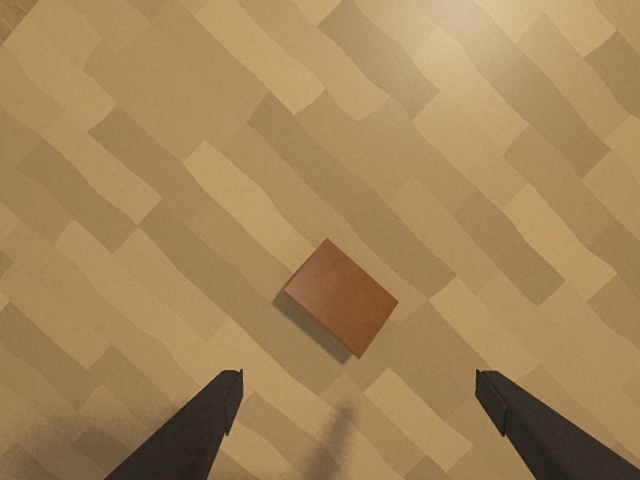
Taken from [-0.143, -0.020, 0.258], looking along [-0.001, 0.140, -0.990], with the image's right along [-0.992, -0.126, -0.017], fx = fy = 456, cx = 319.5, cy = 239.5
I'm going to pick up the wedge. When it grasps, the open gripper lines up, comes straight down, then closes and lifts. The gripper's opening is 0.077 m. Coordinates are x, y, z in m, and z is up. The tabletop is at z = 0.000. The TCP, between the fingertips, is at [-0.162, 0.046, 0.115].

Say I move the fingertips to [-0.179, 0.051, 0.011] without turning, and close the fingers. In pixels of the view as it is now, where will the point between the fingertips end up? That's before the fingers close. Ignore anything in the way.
[376, 312]

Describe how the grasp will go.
A finger hits the wedge on the way in.

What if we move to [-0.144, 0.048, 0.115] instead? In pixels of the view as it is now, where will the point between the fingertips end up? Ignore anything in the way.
[304, 380]

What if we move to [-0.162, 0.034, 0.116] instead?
[364, 350]

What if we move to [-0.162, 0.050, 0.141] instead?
[363, 438]

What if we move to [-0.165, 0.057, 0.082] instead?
[357, 374]
